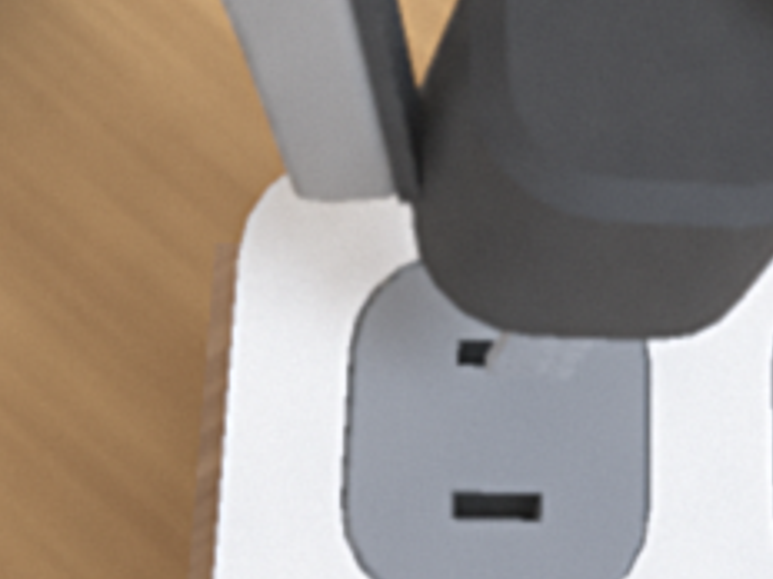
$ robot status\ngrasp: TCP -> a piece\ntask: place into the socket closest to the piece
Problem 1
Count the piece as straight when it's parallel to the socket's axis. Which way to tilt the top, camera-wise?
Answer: Toward the camera.
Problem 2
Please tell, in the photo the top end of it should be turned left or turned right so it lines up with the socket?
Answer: left
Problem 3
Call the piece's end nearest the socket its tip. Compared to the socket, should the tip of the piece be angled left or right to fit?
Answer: Right.
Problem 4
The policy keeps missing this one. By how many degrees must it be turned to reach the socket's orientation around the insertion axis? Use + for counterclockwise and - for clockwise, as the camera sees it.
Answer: -3°
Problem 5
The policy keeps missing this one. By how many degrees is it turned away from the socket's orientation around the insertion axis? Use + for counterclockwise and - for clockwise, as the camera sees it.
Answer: 3°
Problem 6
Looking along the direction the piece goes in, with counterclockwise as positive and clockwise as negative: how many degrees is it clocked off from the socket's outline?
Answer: 3°
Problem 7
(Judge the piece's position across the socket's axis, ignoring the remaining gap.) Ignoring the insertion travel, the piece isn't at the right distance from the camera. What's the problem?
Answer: It's too far from the camera.
